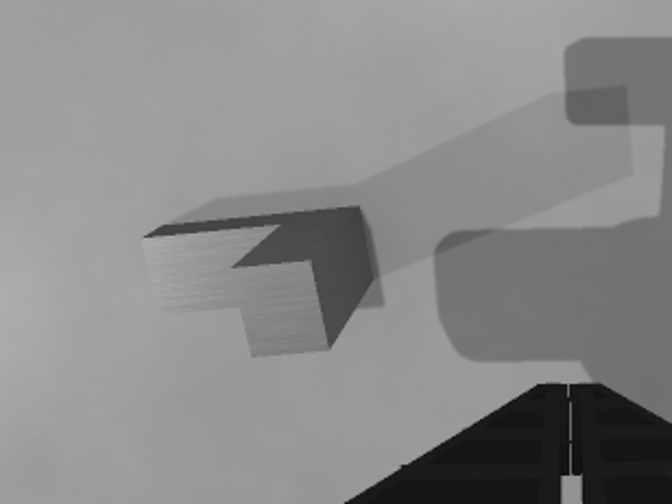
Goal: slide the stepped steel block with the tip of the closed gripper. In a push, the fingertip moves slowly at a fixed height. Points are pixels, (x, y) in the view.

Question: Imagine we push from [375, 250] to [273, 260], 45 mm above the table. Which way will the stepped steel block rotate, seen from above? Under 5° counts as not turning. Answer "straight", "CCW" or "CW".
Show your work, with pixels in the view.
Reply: In the view, it goes mostly left.
The center of mass is at [279, 270]. Projected to the push's height, it's at [251, 299].
The push's line passes above the center of mass.
Pushing left, above the center of mass, turns it counterclockwise.
Answer: CCW
